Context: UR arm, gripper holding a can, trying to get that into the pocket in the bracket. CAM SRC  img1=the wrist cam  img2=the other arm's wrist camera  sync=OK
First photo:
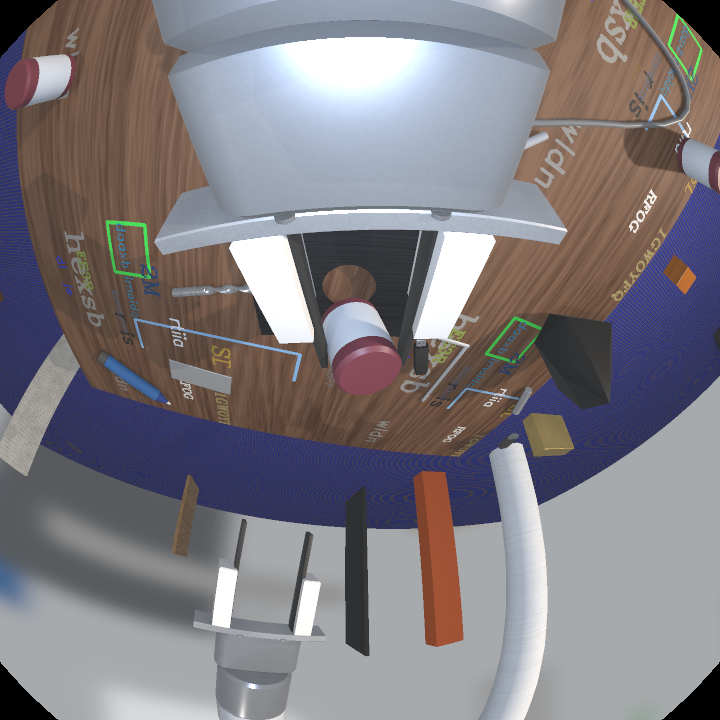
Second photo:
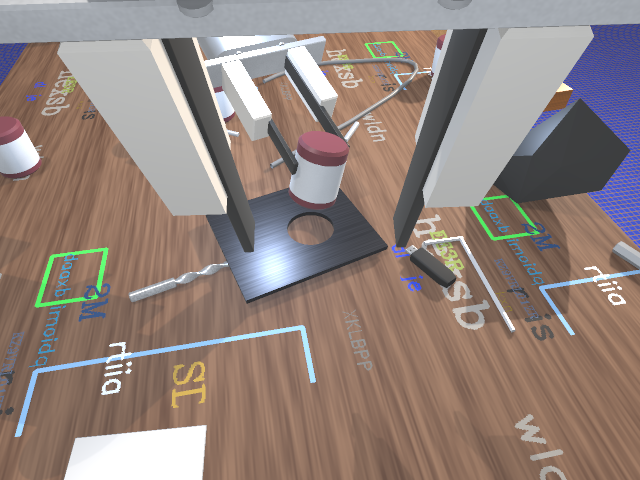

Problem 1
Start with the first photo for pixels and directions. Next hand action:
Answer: Tilt the can's back end 14 degrees left and 2 degrees away from the camera, pivoting on its leading end. Shift the can 1.8 mm towards the camera. Then slide it straight in.
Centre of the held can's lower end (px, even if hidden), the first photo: (348, 320)
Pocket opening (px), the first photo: (349, 288)
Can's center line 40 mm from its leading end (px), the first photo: (367, 369)
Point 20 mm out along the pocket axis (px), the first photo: (348, 306)
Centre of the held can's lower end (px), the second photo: (311, 197)
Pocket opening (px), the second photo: (310, 227)
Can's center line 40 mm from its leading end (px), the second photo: (323, 146)
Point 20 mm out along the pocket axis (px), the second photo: (310, 208)
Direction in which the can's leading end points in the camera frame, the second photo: [-0.20, 0.77, 0.60]
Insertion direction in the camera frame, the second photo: [0.00, 0.69, 0.72]
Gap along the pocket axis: 31.5 mm
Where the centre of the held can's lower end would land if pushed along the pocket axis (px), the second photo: (312, 228)
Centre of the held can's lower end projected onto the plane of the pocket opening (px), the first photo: (349, 290)

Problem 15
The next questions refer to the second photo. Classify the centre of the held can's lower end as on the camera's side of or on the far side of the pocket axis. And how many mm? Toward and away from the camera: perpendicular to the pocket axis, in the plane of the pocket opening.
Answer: Camera's side, 1.4 mm
